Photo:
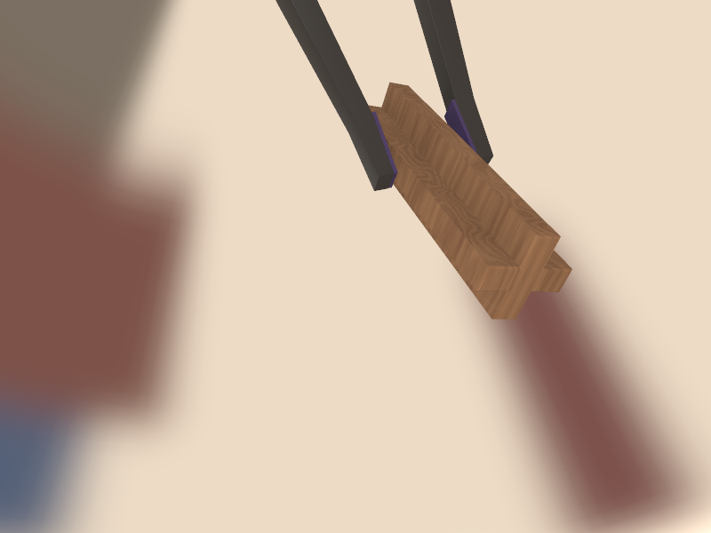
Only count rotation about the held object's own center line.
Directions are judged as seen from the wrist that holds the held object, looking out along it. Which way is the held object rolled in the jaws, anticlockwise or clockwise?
Anticlockwise
